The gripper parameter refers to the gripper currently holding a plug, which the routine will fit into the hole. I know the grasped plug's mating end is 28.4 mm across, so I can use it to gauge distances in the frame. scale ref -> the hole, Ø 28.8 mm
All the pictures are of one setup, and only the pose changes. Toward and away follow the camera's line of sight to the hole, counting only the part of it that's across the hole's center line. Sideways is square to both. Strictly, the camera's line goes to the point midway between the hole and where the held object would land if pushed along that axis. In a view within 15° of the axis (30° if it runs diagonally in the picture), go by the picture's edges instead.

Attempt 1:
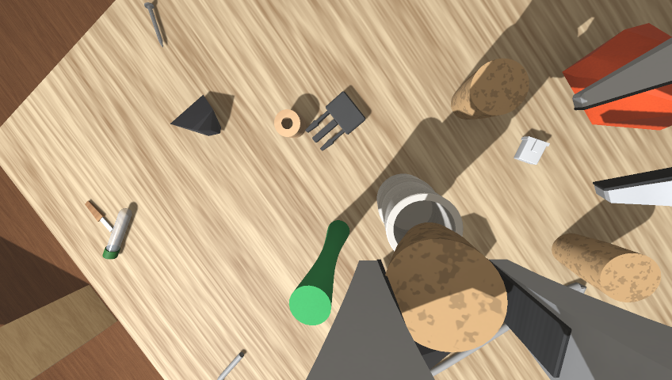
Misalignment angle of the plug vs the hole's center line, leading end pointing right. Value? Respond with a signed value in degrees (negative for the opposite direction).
+9.5
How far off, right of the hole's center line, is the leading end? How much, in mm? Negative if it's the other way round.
0.0
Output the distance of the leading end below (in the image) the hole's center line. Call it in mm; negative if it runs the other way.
+4.7
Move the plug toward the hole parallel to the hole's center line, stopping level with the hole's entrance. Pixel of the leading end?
[423, 239]

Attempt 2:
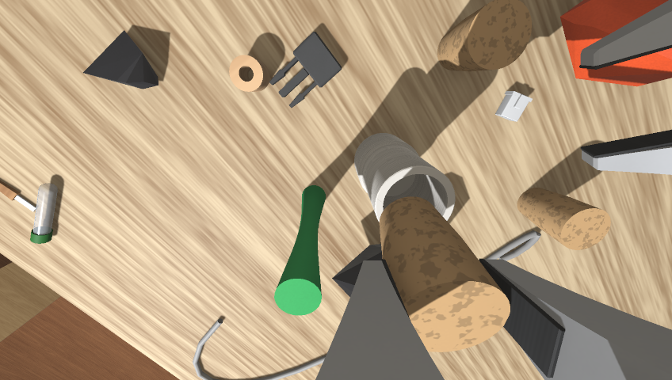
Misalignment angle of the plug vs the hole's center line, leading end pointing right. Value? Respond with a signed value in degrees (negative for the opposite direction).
+5.3
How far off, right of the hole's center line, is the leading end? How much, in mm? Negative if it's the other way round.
-6.5
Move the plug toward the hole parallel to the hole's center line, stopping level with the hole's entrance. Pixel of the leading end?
[402, 212]

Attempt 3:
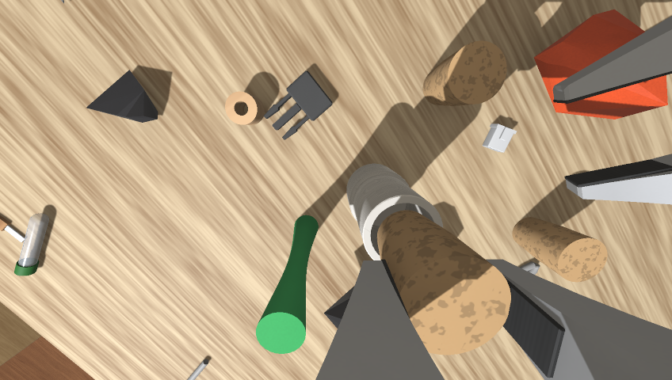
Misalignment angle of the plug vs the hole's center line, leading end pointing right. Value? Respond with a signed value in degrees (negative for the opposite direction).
0.0
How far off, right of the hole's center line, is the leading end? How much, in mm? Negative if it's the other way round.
0.0
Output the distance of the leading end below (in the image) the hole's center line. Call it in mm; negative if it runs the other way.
0.0
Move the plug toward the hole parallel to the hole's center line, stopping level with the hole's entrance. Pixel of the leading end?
[403, 234]

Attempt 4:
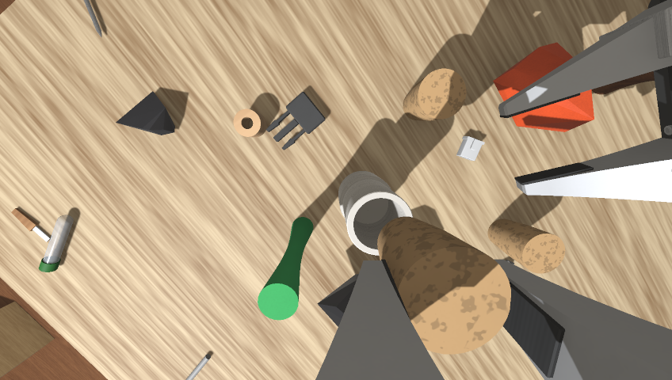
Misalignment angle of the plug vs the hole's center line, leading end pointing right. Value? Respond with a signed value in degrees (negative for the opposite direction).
+0.4
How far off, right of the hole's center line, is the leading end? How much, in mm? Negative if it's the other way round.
+5.7
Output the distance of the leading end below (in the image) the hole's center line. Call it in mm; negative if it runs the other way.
+0.2
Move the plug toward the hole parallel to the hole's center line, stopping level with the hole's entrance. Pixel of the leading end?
[390, 224]

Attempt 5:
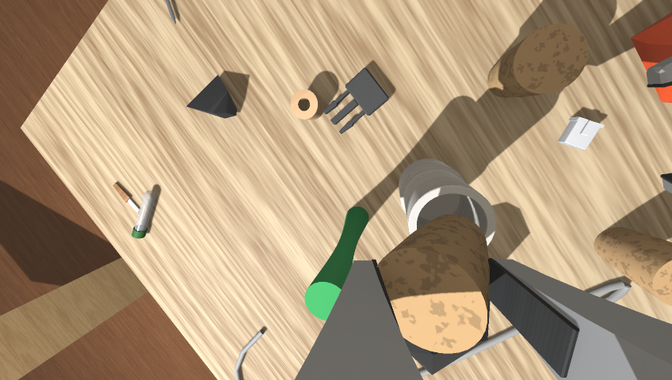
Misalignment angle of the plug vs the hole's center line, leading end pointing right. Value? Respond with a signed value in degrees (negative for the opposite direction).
+18.2
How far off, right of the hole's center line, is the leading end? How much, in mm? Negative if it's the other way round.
-2.6
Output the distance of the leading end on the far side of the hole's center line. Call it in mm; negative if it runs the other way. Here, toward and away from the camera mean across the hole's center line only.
+3.6
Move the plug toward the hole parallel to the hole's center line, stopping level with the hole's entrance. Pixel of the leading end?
[449, 234]

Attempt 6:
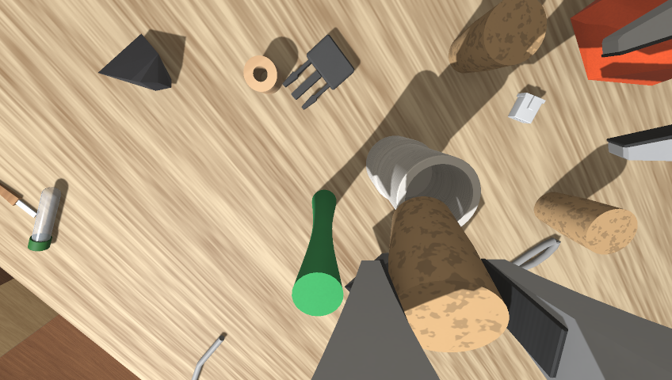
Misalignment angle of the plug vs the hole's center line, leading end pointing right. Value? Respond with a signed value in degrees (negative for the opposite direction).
+9.5
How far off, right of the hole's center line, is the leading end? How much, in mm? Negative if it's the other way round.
-7.9
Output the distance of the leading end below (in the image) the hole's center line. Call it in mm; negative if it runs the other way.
+9.1
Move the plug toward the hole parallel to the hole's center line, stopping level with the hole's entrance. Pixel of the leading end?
[418, 217]

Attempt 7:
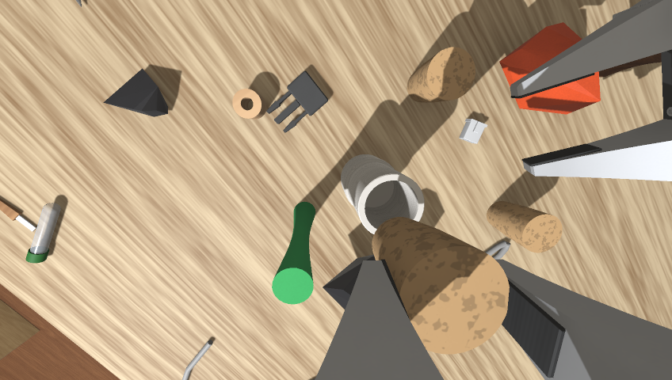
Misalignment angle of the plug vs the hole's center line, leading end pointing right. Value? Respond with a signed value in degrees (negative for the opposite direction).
-0.5
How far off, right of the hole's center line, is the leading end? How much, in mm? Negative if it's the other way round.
-3.8
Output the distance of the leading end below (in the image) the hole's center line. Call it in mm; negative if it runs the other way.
+8.3
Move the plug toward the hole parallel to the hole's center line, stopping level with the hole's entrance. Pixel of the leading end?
[383, 222]

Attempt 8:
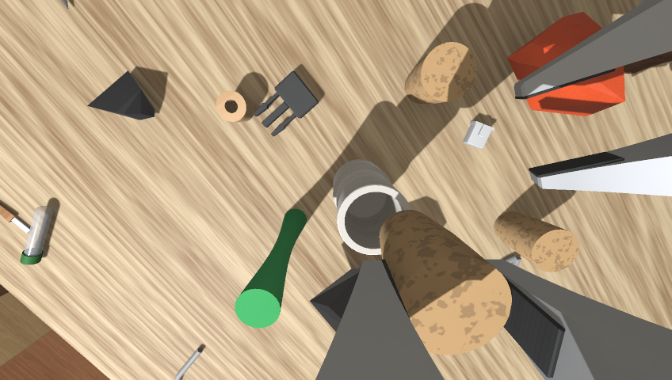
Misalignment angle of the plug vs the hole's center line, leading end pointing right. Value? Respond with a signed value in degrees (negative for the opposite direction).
+1.0
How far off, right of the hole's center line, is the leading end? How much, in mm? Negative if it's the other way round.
+9.3
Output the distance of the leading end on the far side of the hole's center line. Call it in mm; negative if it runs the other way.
+8.1
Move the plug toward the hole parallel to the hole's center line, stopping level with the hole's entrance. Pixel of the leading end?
[400, 225]
